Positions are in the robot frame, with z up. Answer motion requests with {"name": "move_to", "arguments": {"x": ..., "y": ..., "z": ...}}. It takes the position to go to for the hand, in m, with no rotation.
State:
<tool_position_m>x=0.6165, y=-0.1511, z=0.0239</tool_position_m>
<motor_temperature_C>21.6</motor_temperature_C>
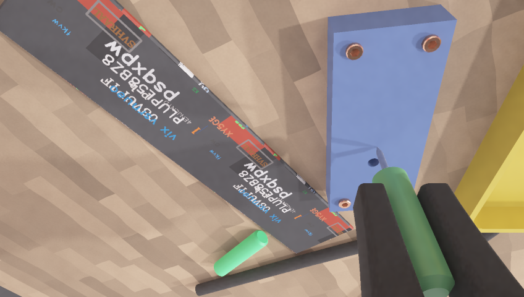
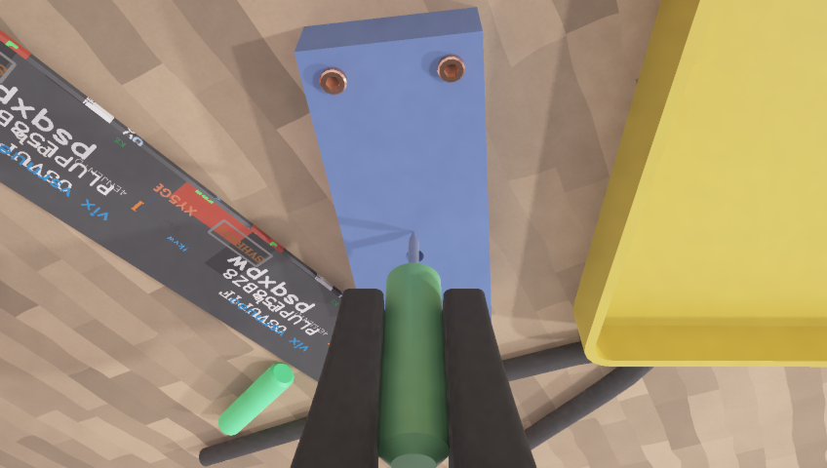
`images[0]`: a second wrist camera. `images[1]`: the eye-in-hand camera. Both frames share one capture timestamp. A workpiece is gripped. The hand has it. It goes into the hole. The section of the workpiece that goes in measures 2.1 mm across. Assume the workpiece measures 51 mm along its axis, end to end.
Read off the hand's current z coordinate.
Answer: 0.0239 m
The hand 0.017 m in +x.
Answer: {"name": "move_to", "arguments": {"x": 0.6335, "y": -0.1511, "z": 0.0239}}
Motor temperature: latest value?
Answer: 21.6 C
